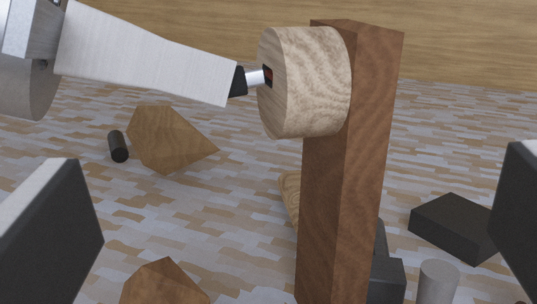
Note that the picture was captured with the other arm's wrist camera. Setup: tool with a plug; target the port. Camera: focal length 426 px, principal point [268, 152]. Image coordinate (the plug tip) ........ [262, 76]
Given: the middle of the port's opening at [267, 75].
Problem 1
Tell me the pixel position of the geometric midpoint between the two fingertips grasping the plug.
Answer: [223, 83]
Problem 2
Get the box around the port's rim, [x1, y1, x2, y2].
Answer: [262, 62, 273, 89]
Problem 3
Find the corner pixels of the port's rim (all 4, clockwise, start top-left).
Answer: [262, 62], [273, 70], [272, 89], [262, 80]
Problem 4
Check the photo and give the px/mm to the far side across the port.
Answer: 0.6
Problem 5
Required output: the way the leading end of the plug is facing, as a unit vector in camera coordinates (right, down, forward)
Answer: [0.98, -0.20, 0.08]
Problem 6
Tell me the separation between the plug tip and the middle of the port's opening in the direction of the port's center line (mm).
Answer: 2 mm
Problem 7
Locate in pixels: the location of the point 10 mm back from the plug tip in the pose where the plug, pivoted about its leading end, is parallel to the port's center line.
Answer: [240, 77]
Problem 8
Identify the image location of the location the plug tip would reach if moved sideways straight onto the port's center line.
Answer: [263, 75]
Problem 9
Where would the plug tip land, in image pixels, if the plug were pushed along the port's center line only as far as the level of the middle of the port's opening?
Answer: [266, 75]
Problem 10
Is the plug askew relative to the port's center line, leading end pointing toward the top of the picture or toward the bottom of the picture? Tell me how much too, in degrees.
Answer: up, 7.9°
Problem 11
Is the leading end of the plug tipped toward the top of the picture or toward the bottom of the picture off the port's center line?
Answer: up
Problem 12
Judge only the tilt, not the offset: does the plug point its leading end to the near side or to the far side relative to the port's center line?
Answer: near side
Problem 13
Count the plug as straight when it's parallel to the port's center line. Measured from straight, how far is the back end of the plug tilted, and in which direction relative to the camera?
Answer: 9.4°, away from the camera
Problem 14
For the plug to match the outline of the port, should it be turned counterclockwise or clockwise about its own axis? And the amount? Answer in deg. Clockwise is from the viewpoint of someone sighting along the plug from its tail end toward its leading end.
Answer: clockwise, 11.1°
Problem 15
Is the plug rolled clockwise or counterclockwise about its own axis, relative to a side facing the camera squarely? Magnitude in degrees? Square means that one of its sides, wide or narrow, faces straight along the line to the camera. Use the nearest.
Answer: clockwise, 3.7°
